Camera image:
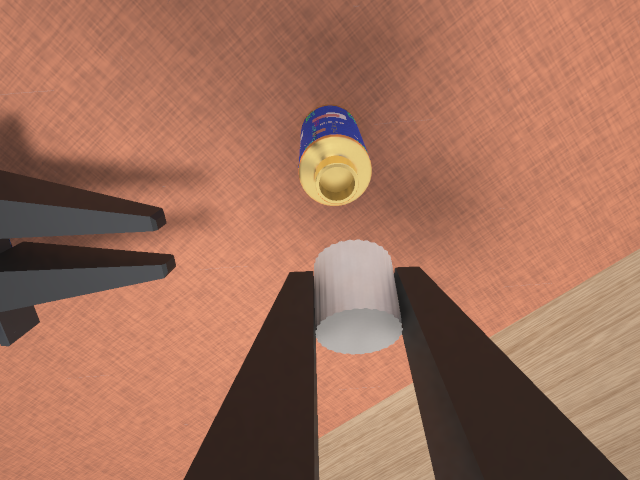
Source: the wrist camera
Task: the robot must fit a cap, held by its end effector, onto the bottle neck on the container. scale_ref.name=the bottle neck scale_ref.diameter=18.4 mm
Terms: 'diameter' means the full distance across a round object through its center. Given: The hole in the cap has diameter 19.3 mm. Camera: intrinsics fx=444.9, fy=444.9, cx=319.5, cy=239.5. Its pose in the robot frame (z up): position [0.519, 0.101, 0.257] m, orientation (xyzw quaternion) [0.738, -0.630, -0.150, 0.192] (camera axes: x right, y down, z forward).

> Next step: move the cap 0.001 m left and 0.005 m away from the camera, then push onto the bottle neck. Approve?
No. That move goes the wrong way. Swing the cap's back end 3° right and 19° towards the camera, pivoting on its leading end. Shift the cap 0.001 m left and 0.005 m towards the camera. Then slide it straight on.
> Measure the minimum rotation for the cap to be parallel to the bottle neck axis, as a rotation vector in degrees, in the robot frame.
[-3, 19, 0]
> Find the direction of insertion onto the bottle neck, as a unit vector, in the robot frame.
[0.00, 0.00, -1.00]
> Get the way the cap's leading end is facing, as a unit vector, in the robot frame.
[0.32, 0.05, -0.94]
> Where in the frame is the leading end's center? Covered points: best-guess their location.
(352, 265)
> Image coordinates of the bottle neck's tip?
(337, 184)
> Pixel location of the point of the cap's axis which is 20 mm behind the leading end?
(357, 321)
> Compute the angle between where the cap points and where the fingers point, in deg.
19°
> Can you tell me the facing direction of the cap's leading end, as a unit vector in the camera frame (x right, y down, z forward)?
[-0.02, -0.73, 0.68]
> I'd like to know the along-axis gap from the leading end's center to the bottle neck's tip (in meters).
0.057 m
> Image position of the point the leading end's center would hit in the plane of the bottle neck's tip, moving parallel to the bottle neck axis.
(341, 194)
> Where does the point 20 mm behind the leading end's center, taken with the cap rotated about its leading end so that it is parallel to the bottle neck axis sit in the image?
(358, 304)
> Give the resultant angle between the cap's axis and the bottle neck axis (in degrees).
19°
